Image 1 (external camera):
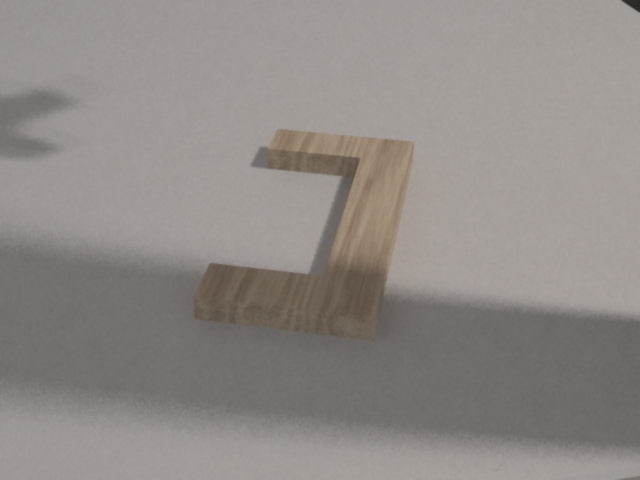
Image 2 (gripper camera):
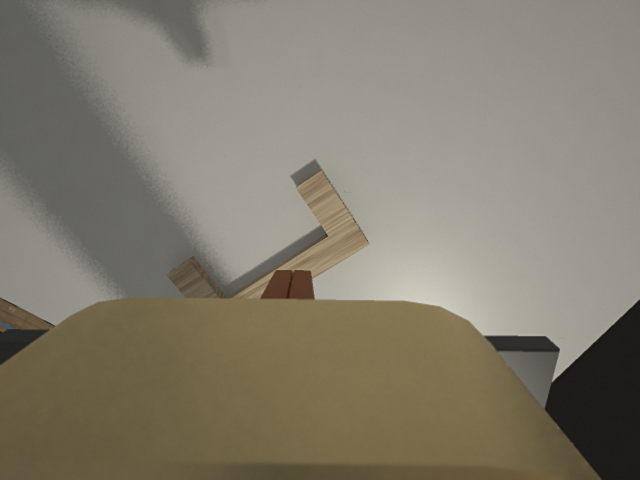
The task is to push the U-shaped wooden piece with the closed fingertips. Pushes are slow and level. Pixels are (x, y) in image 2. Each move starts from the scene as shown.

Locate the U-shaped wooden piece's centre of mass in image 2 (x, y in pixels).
[274, 267]

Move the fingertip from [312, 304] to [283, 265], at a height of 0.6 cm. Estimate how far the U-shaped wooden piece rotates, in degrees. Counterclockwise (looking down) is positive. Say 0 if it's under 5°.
13

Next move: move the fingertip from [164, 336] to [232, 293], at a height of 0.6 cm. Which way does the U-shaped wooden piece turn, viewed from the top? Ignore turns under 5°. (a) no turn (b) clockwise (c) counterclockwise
a
